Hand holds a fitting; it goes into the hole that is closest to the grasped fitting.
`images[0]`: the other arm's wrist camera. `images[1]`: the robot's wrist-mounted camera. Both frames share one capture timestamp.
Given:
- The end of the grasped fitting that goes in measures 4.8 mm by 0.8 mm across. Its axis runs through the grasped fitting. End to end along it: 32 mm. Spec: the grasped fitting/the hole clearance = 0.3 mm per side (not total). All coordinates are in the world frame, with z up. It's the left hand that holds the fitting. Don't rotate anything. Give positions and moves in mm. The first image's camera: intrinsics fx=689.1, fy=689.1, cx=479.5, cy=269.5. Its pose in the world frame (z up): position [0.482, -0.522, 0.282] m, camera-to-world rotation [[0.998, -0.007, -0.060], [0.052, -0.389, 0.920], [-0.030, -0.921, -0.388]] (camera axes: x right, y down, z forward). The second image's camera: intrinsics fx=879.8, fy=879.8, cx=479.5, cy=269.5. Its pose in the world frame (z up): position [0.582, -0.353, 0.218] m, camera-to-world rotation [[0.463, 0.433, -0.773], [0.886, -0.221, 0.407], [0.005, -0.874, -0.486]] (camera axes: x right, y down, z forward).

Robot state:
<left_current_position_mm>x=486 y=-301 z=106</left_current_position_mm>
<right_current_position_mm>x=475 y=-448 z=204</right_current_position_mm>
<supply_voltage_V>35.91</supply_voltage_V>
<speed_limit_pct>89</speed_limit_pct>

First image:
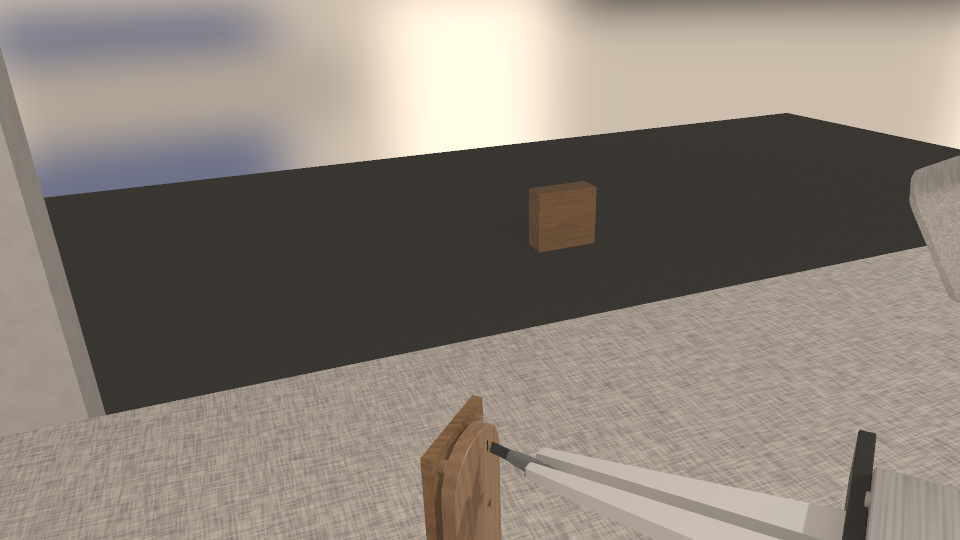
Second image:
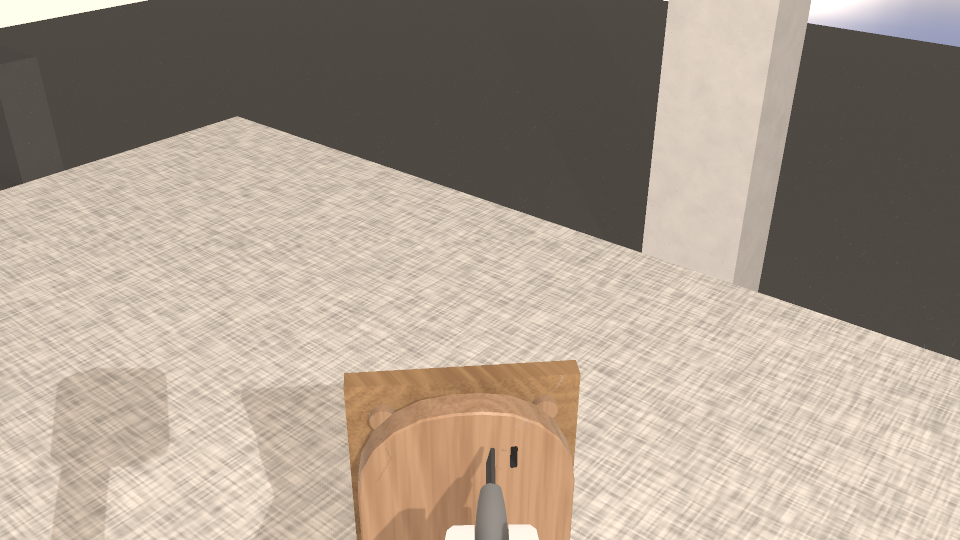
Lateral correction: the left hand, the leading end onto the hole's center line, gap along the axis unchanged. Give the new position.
x=488 y=-296 z=102

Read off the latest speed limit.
89%
